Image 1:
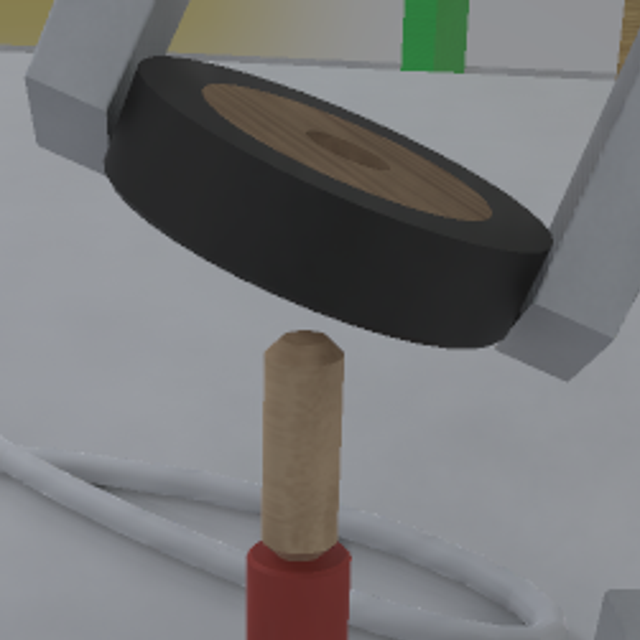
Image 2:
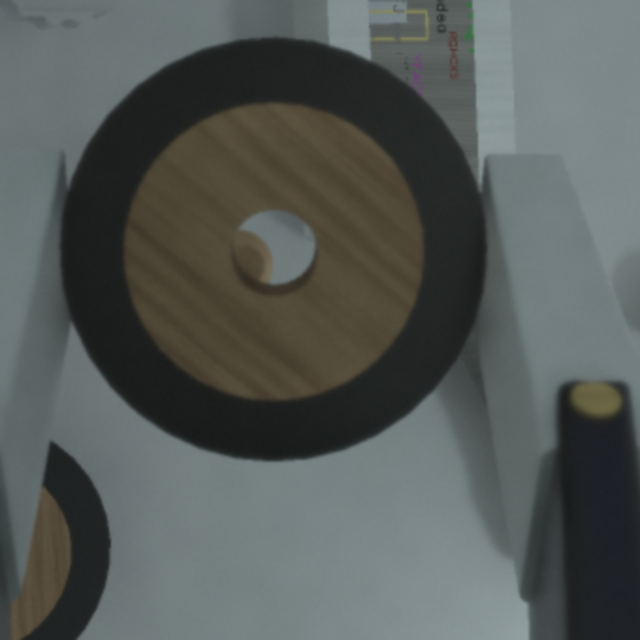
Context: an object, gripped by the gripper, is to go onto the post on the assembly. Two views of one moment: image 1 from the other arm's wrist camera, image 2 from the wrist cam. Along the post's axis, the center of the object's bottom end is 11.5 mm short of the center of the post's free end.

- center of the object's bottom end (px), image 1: (306, 248)
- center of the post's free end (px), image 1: (304, 337)
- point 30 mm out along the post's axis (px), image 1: (311, 71)
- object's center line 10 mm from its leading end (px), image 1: (342, 164)
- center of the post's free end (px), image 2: (244, 266)
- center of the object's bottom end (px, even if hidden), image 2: (274, 243)
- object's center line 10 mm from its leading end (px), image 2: (274, 252)
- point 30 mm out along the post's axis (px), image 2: (337, 278)
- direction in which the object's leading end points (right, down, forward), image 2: [-0.03, -0.14, 0.99]
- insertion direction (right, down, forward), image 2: [-0.40, -0.07, 0.92]
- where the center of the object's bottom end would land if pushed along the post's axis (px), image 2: (242, 241)
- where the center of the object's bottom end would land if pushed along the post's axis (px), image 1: (303, 346)
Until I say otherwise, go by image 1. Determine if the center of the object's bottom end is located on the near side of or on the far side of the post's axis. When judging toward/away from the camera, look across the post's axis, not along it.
near side
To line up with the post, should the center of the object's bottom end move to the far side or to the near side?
far side
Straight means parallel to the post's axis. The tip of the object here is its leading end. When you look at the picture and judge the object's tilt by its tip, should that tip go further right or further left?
The tip should go further right.
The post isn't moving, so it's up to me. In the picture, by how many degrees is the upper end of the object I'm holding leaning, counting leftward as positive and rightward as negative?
-22°
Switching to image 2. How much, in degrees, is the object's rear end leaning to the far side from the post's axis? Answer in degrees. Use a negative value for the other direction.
-21
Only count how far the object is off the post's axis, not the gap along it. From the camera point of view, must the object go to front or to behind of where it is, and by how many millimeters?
To behind, 0.7 mm
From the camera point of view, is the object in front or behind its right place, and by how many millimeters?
In front, 0.7 mm
